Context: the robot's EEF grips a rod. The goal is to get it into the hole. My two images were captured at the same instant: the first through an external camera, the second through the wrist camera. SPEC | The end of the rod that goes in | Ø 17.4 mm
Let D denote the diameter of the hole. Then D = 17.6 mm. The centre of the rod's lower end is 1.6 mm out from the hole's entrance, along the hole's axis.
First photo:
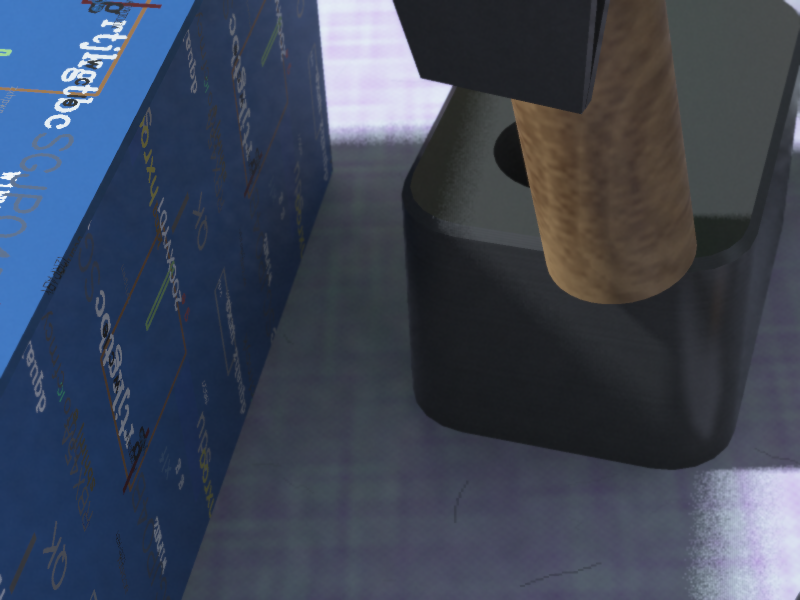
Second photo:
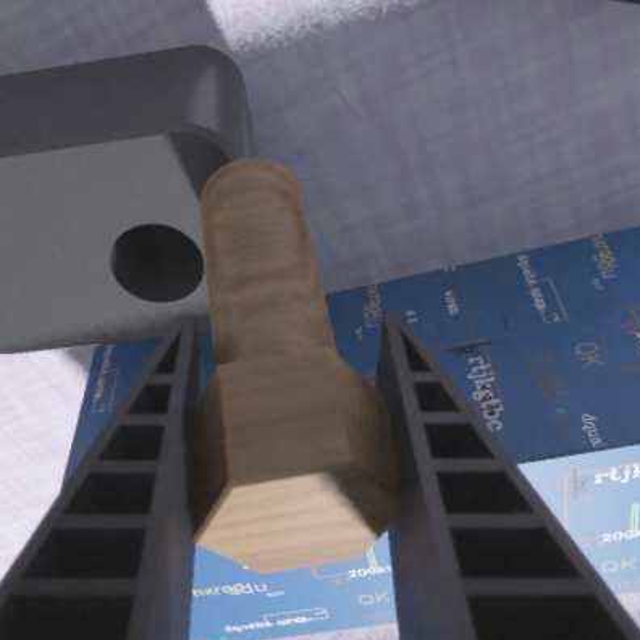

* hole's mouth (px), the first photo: [563, 150]
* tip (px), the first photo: [620, 250]
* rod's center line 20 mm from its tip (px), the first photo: [597, 116]
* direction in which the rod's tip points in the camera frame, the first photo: [0.21, 0.70, 0.68]
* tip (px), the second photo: [250, 201]
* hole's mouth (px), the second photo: [157, 265]
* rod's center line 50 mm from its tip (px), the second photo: [288, 440]
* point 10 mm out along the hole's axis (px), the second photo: [151, 297]
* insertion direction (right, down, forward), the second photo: [0.01, -0.70, 0.71]
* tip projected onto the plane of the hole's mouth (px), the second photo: [251, 196]
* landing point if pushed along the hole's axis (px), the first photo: [620, 261]
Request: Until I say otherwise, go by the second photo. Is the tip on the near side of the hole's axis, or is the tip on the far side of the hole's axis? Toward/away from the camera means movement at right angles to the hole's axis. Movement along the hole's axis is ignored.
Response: near side
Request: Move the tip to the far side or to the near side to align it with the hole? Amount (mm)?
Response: far side, 17 mm
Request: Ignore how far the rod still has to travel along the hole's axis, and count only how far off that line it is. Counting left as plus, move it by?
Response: 15 mm
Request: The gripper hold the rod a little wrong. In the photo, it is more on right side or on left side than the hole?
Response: Right side
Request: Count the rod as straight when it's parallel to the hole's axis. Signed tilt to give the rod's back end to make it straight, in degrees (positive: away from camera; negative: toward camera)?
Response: -6°
